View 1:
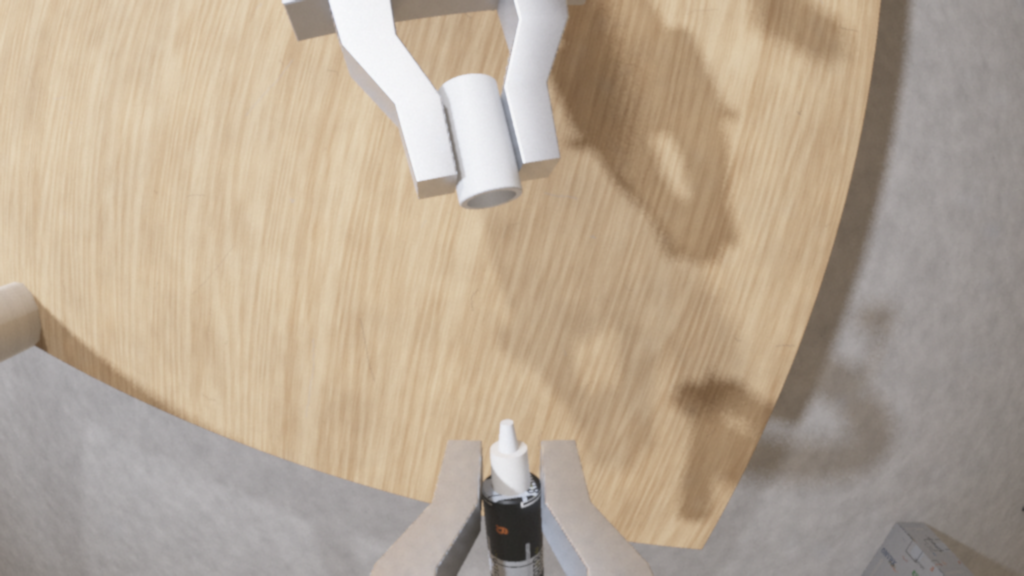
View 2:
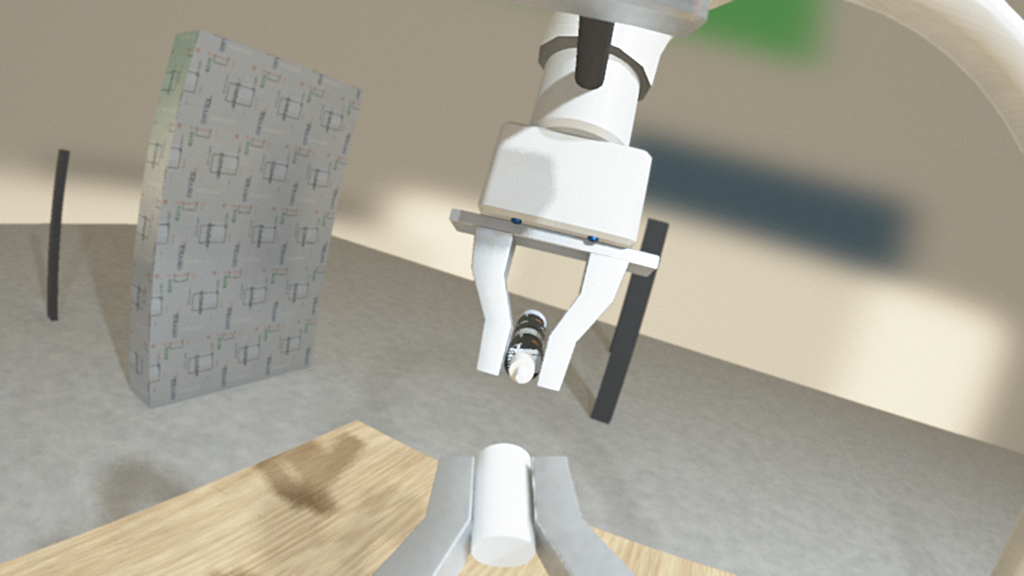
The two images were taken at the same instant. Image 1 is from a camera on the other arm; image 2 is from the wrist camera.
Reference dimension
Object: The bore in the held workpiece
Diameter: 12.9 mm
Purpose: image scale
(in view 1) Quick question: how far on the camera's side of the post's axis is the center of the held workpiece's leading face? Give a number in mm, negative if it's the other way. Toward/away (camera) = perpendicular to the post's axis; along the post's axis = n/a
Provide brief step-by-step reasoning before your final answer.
View 1: leading end at (491, 199), post at (506, 422)
View 2: leading end at (503, 461), post at (520, 377)
Let g be the gap along the axis, d the offset away from view 1's camera, and s the offset to the right in view 1
s ≈ -0.3 mm
In view 1 it looks 55.4 mm out along the axis: 0.87 g + 0.49 d = 55.4
In view 2 it looks 26.3 mm out along the axis: 0.31 g + 0.95 d + 0.01 s = 26.3
Solving: g = 58.9 mm, d = 8.5 mm
Answer: -8.5
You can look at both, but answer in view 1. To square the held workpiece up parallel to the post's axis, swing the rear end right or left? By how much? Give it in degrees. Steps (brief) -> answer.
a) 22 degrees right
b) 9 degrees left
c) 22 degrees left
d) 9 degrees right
Leading end at (491, 199)
30 mm back along its center line: (468, 97)
If it were straight, that would be at (484, 82)
The difference has a component of 17.6 px left
At about 3.82 px/mm, that's 17.6 / 3.82 = 4.6 mm
Its rear end leans asin(4.6 / 30) = 9° that way, so its leading end points right
Answer: d
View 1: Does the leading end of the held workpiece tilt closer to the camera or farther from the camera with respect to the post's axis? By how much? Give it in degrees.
closer, 20 degrees
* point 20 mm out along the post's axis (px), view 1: (502, 354)
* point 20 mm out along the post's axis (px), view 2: (516, 394)
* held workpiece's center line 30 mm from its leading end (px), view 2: (503, 544)
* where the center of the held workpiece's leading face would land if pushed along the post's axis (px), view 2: (517, 396)
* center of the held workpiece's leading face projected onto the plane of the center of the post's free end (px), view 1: (505, 408)
